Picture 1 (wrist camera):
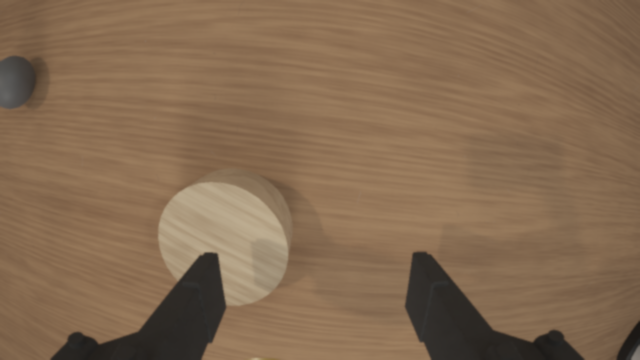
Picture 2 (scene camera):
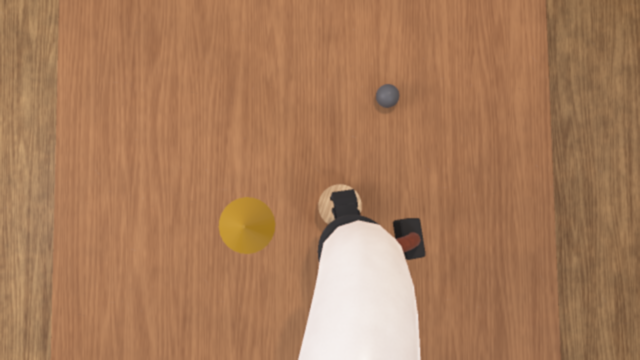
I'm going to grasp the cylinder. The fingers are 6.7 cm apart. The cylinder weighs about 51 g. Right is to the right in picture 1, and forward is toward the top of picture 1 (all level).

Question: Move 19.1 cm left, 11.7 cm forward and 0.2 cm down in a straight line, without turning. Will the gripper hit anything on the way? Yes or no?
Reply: No
